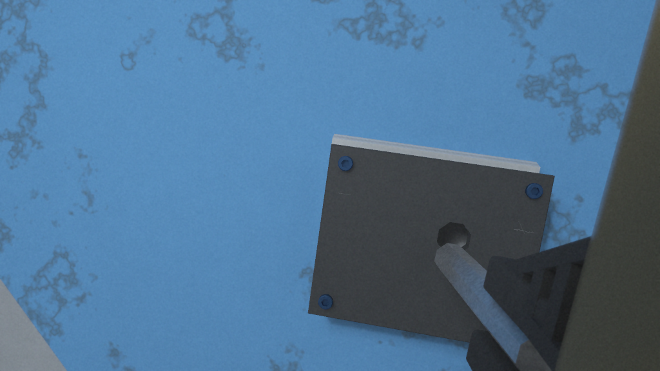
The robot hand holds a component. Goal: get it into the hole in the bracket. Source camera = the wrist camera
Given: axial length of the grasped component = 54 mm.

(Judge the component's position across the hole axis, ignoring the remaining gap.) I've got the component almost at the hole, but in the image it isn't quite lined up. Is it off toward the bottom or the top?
bottom
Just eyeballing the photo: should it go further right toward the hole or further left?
It should go further right.
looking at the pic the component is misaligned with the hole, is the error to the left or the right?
to the left
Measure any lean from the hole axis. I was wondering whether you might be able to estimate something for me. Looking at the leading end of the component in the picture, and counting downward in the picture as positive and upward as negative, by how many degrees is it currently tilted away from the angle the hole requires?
-4°
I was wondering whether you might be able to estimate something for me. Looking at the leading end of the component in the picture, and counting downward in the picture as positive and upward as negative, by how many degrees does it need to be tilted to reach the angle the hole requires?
+4°
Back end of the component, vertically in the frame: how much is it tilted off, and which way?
4°, down
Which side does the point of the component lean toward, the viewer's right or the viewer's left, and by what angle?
The viewer's left, 8°
